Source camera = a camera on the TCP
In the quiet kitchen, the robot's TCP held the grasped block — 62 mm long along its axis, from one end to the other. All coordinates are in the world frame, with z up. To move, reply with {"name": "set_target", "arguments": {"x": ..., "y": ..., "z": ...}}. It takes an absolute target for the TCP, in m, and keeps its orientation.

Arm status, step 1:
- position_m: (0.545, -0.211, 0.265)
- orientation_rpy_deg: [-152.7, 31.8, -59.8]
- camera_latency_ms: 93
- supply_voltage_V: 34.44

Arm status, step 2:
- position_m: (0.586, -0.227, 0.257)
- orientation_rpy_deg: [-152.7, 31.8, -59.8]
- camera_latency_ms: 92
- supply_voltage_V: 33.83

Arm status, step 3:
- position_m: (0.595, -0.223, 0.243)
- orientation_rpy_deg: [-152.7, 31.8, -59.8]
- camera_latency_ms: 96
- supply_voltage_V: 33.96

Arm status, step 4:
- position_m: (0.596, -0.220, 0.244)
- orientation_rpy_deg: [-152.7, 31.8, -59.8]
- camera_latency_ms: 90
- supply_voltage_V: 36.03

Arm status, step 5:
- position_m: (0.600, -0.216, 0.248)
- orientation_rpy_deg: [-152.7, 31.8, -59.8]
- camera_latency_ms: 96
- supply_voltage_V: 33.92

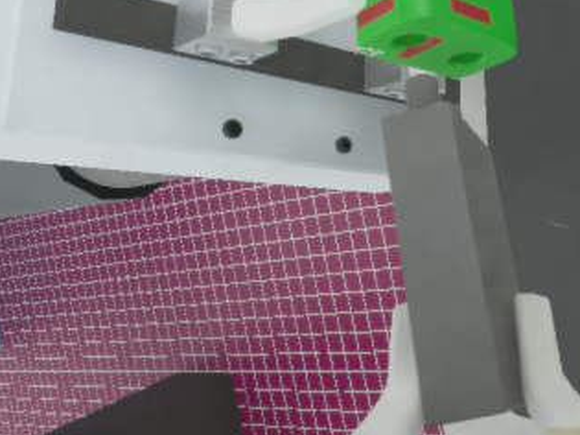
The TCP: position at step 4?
(0.596, -0.220, 0.244)
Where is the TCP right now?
(0.600, -0.216, 0.248)
